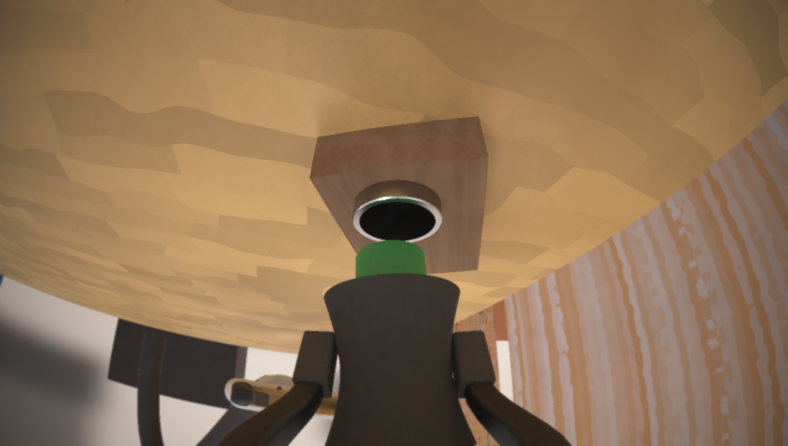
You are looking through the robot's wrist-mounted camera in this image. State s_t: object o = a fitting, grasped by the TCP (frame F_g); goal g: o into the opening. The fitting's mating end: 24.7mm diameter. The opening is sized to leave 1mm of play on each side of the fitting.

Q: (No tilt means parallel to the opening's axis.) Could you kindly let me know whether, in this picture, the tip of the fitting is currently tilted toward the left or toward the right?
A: The tip is tilted toward the left.

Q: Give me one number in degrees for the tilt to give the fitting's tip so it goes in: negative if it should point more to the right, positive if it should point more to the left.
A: -2.7°

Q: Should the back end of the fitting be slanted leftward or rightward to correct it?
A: It should be slanted leftward.

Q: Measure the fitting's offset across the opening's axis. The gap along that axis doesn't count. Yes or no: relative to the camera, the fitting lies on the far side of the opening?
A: Yes

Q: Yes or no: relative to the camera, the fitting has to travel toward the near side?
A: Yes

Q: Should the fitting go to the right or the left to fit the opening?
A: It should go to the right.

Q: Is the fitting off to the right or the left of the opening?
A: It's off to the left.

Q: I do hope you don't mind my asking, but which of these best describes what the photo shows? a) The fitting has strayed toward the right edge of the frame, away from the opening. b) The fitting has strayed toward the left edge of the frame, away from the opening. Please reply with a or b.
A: b
